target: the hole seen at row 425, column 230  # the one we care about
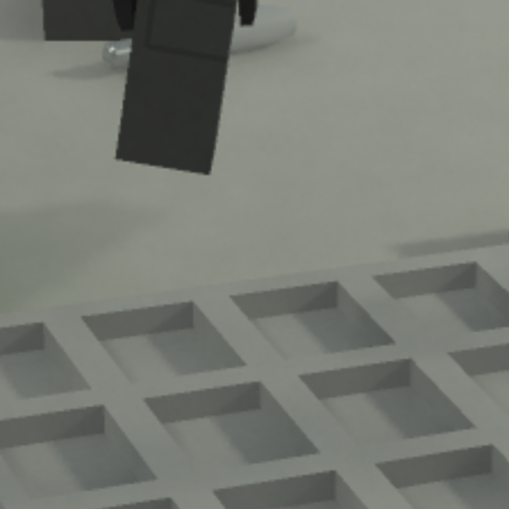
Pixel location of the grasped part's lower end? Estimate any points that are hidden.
(166, 153)

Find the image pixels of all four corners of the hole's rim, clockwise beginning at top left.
(142, 398), (260, 380), (320, 453), (198, 472)

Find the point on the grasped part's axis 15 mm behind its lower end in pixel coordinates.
(179, 67)

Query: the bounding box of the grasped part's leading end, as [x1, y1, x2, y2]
[114, 131, 215, 175]

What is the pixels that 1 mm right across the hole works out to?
5.9

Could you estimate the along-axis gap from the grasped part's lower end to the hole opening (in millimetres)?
39

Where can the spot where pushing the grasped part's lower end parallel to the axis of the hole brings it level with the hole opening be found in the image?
(173, 359)

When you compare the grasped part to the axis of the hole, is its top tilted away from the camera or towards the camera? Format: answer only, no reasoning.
Away

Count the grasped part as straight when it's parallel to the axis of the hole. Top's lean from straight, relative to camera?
9° away from the camera.

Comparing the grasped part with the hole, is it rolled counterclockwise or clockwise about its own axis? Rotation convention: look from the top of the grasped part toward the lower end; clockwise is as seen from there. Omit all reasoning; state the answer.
Clockwise

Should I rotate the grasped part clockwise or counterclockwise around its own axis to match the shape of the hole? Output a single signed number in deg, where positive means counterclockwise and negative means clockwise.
21

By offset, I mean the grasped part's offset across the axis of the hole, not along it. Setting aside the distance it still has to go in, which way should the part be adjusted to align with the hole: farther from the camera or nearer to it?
Nearer
